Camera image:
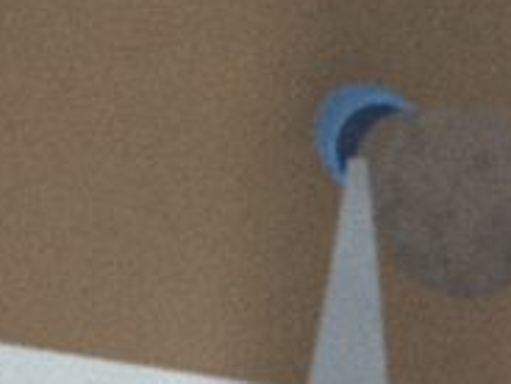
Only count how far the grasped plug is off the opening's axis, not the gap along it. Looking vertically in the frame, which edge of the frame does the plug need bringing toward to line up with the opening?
The bottom edge
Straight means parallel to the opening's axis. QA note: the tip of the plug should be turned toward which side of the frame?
Right
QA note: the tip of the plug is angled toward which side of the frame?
Left
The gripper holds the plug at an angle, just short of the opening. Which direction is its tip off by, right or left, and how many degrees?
Left, 3 degrees
